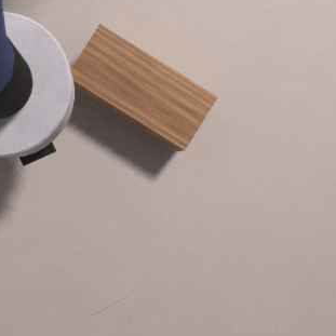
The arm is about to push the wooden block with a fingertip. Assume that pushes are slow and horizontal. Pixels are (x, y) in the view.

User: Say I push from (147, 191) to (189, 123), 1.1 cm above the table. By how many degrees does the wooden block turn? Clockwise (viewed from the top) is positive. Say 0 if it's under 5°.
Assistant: -31
